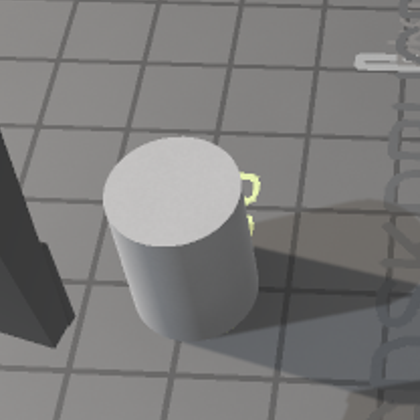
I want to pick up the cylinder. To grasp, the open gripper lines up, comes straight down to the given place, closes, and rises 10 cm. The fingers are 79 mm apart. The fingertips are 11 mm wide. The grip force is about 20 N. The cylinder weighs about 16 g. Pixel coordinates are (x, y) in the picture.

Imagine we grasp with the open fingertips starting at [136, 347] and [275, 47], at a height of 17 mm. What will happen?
It's held firmly, and lifts cleanly.
